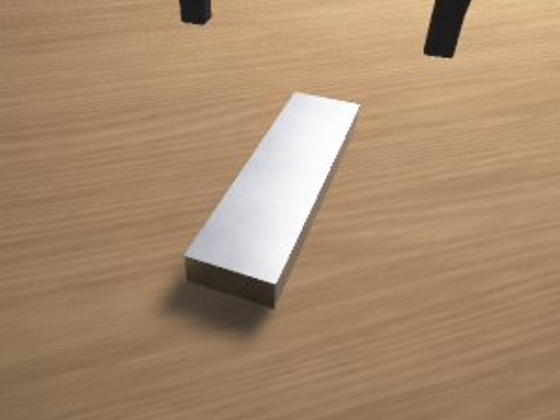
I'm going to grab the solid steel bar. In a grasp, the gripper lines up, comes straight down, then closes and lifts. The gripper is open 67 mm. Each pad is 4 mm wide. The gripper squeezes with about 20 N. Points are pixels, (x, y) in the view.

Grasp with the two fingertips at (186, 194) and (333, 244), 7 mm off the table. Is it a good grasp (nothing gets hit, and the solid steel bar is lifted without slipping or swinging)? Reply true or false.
true
